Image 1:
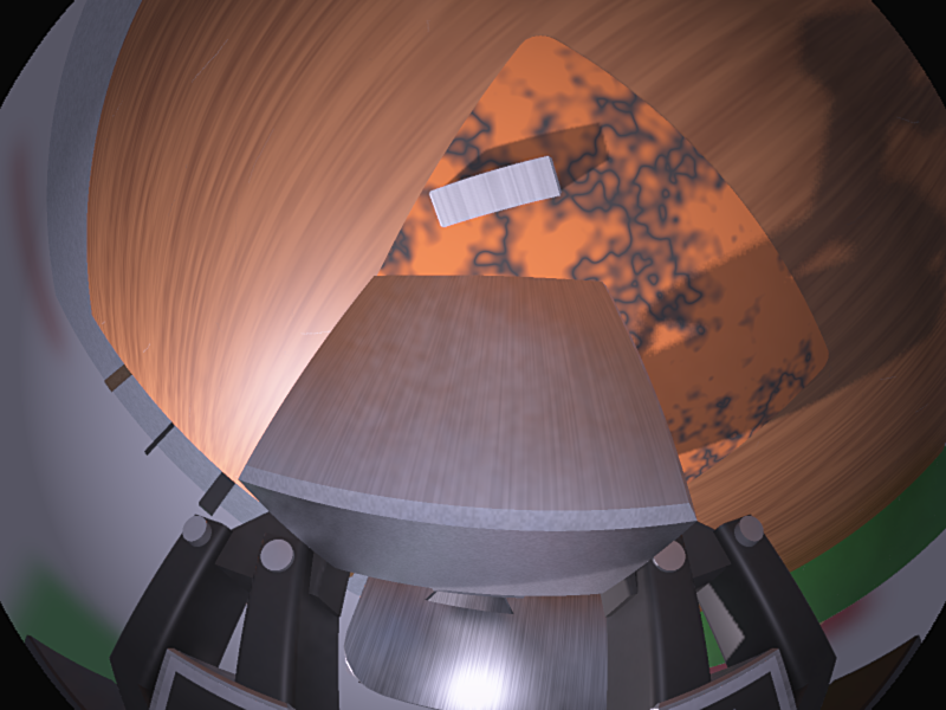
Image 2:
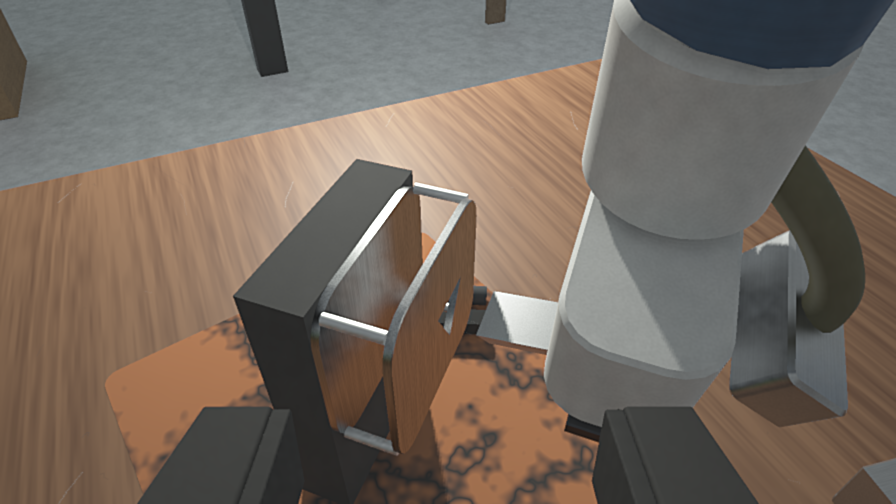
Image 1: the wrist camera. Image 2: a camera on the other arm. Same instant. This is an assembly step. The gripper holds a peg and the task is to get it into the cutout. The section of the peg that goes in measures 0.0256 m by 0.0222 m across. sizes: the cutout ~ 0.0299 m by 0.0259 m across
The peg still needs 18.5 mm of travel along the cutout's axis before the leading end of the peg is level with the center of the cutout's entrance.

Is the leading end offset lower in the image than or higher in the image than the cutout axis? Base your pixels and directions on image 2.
Lower
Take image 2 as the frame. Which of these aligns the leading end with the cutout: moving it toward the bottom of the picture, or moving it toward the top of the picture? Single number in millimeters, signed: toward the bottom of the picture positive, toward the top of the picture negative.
-1.1
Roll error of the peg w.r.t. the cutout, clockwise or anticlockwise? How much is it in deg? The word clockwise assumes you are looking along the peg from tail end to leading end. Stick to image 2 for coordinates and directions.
4° anticlockwise
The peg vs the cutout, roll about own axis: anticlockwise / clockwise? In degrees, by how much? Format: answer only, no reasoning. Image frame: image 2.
4° anticlockwise
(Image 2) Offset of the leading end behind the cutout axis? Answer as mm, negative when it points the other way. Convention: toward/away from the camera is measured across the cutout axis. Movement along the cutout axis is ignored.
-2.6
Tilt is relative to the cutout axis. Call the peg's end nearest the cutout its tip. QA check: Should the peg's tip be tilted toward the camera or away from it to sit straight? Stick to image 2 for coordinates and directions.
The tip should be tilted 5° toward the camera.
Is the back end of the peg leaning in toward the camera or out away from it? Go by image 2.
toward
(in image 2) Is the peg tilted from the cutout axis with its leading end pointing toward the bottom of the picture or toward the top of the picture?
Down
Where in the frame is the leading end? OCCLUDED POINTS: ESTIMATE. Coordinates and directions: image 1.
(480, 572)
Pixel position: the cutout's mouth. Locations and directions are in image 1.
(473, 586)
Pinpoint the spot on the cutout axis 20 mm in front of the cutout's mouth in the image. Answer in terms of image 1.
(473, 565)
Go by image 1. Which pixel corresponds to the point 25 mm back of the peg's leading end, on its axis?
(479, 547)
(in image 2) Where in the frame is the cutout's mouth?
(449, 310)
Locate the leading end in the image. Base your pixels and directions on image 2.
(486, 323)
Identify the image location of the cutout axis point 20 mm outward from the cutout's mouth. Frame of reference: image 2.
(491, 322)
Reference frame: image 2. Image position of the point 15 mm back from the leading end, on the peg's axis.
(519, 329)
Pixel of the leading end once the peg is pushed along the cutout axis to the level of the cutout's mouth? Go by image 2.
(447, 312)
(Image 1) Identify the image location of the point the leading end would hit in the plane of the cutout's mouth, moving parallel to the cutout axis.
(480, 590)
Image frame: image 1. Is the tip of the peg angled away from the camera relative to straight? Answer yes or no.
yes
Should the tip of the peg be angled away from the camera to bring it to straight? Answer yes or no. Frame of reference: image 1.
no
